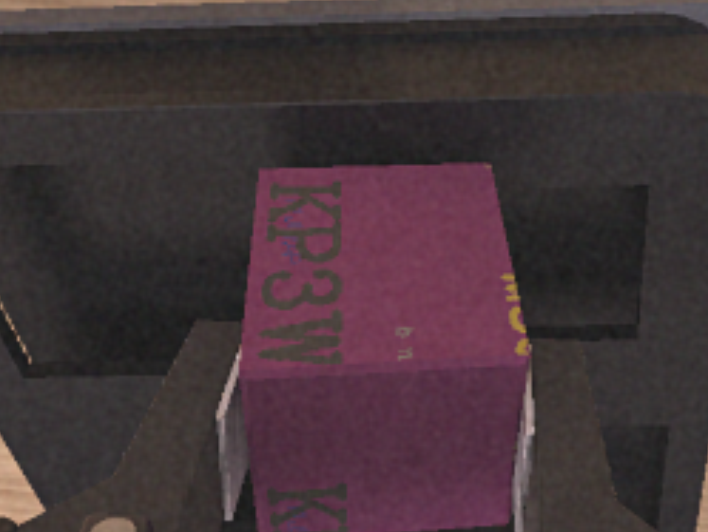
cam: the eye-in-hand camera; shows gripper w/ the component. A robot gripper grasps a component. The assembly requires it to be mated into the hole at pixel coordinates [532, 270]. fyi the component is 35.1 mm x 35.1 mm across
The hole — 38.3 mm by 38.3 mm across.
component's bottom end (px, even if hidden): (376, 248)
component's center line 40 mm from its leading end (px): (386, 453)
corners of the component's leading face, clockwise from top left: (265, 169), (483, 164), (472, 315), (279, 325)
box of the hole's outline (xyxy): [412, 185, 649, 344]
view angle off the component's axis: 41.9°
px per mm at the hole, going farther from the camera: 4.0
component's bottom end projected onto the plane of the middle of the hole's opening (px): (379, 227)
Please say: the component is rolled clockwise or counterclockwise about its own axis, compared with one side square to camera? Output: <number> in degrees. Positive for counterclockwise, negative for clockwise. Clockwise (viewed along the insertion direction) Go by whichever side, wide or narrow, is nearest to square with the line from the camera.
-1.9
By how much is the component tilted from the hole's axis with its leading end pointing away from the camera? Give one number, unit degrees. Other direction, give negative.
3.6
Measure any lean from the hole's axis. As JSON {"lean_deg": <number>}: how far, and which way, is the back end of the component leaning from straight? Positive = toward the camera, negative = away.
{"lean_deg": 3.6}
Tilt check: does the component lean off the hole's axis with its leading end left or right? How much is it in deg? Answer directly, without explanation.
left, 7.7°
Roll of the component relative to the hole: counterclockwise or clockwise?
clockwise
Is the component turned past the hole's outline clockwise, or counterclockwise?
clockwise
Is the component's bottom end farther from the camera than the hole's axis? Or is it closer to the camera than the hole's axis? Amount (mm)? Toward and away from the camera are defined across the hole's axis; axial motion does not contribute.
closer, 8.5 mm
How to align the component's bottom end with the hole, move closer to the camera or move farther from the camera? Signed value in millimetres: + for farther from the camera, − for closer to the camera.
8.5
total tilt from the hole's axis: 8.5°
